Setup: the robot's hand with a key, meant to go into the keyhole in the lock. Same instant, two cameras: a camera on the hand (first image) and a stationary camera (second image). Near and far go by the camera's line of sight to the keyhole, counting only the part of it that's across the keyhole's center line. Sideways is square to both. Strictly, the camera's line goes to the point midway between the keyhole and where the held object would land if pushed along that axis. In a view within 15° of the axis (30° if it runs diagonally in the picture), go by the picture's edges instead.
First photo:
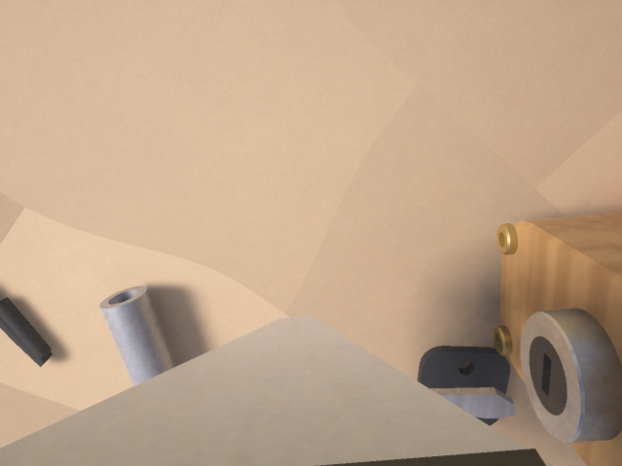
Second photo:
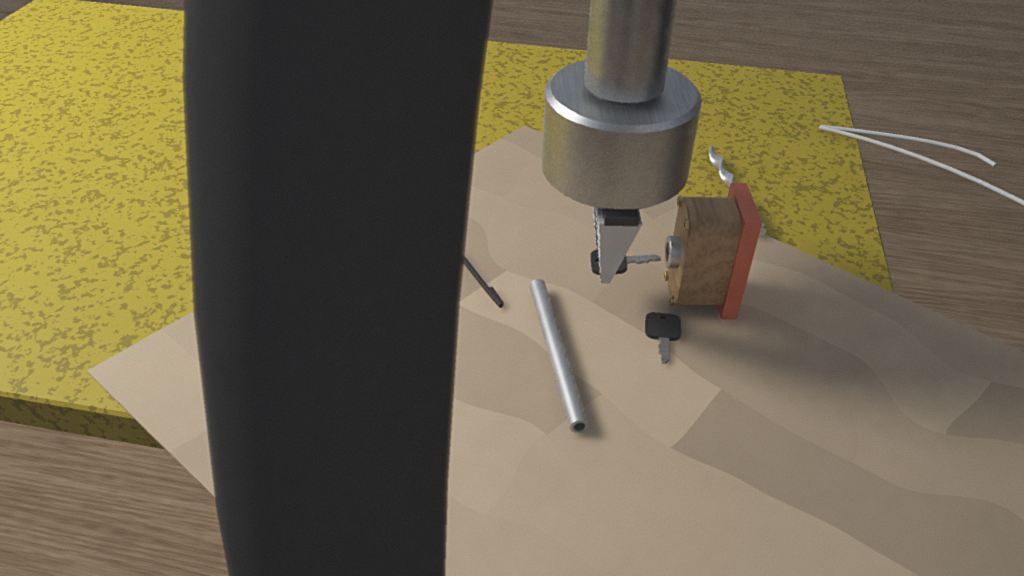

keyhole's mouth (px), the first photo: (546, 374)
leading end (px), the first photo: (513, 406)
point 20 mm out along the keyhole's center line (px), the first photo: (424, 384)
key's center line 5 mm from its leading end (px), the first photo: (482, 407)
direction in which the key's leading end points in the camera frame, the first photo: [0.99, -0.05, -0.09]
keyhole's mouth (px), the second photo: (667, 252)
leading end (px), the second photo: (660, 258)
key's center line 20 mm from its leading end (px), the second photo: (628, 260)
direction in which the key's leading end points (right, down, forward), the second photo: [1.00, -0.05, -0.05]
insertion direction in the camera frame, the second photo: [1.00, 0.01, 0.01]
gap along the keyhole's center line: 5.0 mm
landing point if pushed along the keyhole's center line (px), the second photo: (668, 258)
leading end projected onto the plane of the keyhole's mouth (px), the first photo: (542, 404)
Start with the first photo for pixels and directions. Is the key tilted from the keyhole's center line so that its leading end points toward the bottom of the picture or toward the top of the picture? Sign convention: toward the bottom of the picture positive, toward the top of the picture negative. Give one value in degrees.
3
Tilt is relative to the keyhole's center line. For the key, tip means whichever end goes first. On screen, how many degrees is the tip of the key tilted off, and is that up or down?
3°, down
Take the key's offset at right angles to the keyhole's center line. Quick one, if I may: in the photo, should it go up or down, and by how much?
Up, 4.6 mm
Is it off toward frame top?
No
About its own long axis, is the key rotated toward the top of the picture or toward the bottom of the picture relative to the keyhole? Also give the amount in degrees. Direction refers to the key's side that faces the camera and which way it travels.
0°
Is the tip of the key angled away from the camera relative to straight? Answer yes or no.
no
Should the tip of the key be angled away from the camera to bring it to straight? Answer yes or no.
yes
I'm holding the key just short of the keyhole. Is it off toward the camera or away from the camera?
It's off away from the camera.
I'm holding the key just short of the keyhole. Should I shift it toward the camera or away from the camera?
I should shift it toward the camera.
